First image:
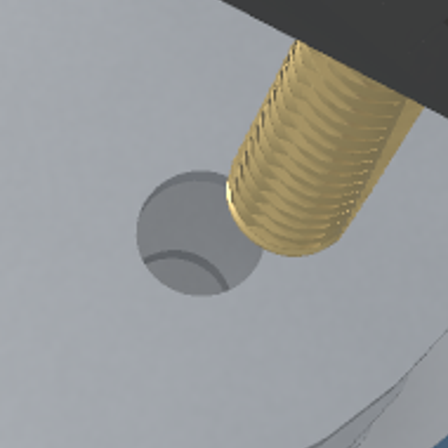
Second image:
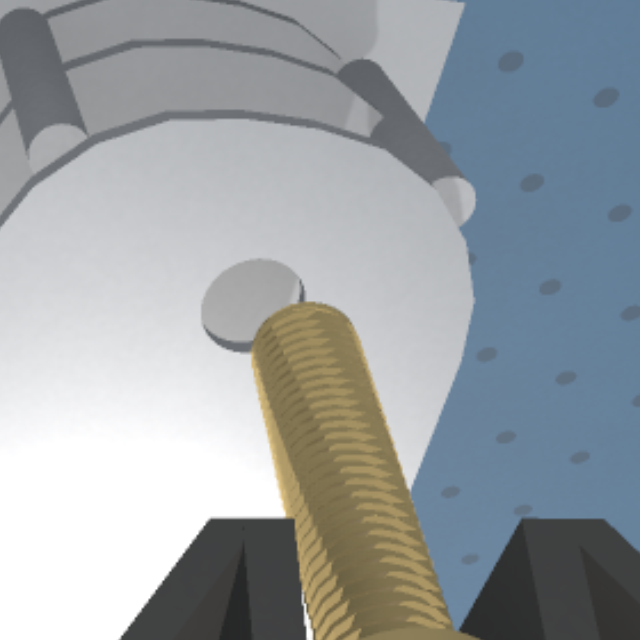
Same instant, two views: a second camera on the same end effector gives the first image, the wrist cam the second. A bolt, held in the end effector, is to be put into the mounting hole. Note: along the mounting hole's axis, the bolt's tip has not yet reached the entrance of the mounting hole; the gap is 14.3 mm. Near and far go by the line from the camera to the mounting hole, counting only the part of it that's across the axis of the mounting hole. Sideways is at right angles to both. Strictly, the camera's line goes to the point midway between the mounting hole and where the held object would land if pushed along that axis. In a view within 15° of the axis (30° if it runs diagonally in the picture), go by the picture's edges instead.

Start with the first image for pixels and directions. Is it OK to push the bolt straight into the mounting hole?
Not yet. Tilt the bolt's rear end 2.9° left and 5.8° toward the camera, pivoting on its tip. Move the bolt 4 mm left and 2 mm away from the camera. Then push it straight in.
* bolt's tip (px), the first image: (288, 197)
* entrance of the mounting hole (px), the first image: (201, 232)
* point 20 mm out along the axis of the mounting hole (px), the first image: (249, 103)
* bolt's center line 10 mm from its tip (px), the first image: (335, 115)
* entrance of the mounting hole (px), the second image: (253, 306)
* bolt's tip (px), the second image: (303, 347)
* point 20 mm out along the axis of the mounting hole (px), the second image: (316, 443)
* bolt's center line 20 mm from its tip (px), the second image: (348, 508)
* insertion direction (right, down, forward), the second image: [-0.12, -0.60, 0.79]
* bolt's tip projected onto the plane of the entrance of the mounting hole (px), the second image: (259, 255)
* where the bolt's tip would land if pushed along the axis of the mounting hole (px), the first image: (250, 281)
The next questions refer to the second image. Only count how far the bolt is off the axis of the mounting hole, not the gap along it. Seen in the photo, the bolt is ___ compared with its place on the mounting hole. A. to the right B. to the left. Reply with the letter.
A
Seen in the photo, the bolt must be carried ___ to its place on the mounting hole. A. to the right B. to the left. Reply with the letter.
B
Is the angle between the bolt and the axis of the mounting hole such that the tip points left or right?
right
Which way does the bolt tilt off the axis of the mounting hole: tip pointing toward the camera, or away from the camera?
away
